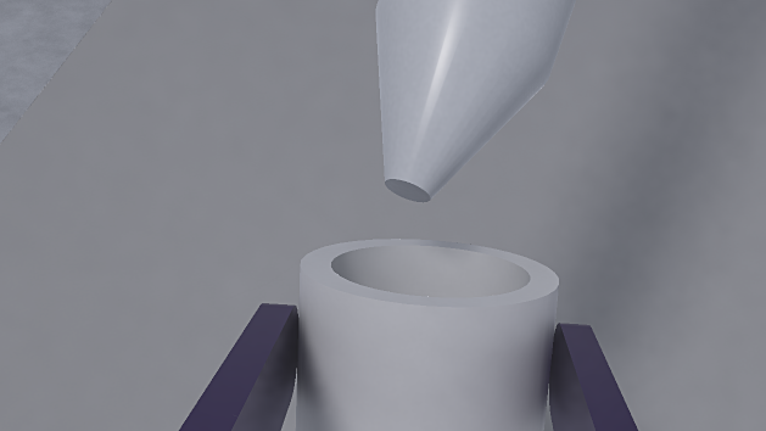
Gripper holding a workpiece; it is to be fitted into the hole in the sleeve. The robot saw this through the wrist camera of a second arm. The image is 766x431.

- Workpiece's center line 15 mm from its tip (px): [443, 95]
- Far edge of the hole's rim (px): [432, 246]
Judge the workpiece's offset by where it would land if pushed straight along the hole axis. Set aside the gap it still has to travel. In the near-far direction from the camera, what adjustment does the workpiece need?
Move it farther from the camera.
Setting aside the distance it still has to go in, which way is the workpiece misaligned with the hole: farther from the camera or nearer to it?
Nearer
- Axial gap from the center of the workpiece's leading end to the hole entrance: 11.2 mm
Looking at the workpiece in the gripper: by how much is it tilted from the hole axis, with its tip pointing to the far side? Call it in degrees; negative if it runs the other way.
-31.6
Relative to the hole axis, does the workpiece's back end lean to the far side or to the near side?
Far side
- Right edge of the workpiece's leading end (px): [430, 198]
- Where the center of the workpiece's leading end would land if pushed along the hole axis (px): [403, 270]
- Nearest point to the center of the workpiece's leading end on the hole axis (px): [437, 190]
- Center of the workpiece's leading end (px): [407, 190]
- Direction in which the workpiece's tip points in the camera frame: [-0.30, 0.92, -0.27]
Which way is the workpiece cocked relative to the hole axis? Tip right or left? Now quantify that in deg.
Left, 15.8°
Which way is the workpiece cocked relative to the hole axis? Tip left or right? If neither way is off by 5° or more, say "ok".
Left
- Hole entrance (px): [431, 269]
